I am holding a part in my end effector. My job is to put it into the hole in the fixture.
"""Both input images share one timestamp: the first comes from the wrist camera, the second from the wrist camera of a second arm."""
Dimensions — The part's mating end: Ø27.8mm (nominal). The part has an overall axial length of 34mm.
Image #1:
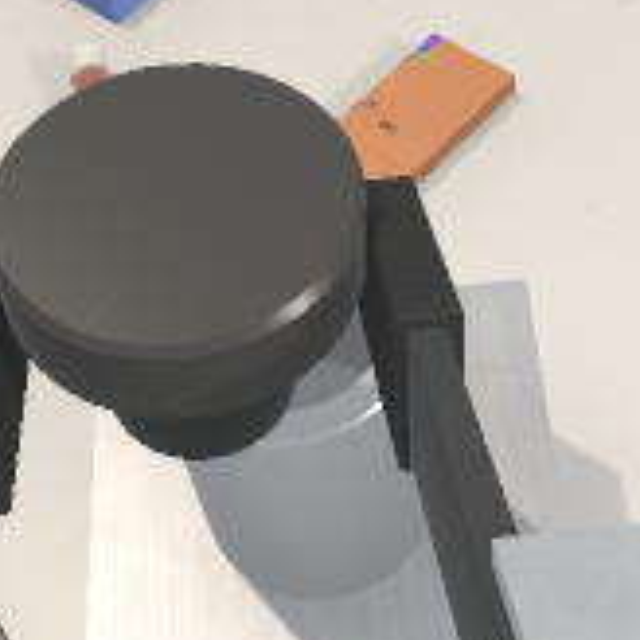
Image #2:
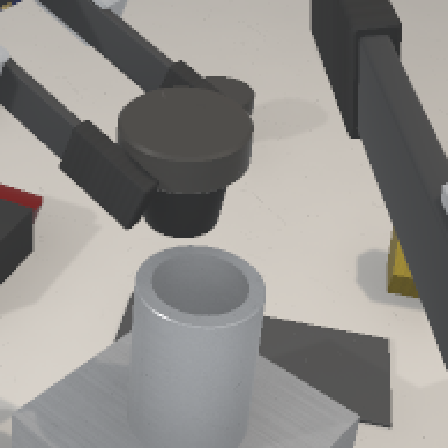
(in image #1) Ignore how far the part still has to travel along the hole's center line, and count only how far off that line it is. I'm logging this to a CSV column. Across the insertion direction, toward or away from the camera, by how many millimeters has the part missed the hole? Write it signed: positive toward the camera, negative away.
13.9

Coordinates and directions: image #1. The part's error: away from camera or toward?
Toward the camera.

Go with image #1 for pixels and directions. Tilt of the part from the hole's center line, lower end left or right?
Left

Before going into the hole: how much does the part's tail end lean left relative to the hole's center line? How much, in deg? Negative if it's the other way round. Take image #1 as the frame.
-5

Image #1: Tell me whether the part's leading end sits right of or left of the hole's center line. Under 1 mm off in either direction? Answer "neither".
Left

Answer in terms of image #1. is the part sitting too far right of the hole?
no
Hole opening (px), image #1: [281, 320]
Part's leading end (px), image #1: [201, 378]
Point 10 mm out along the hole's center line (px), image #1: [271, 276]
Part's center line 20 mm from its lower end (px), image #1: [184, 278]
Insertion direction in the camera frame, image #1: [0.19, 0.52, 0.84]
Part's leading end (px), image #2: [181, 214]
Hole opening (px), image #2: [200, 283]
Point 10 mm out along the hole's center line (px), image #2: [203, 255]
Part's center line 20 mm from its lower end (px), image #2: [183, 159]
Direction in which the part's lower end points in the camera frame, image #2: [0.00, 0.86, 0.51]
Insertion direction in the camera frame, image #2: [-0.04, 0.90, 0.44]
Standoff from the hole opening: 12.4 mm
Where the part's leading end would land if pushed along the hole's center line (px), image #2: [178, 247]
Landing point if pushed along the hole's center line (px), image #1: [217, 428]

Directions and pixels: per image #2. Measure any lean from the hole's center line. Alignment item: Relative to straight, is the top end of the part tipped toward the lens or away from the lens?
The top end is tipped 5° toward the lens.

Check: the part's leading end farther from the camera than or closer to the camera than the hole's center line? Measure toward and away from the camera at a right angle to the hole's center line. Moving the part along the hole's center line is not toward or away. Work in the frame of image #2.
Farther

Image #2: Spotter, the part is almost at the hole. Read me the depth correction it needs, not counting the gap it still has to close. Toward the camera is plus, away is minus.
+16.6 mm
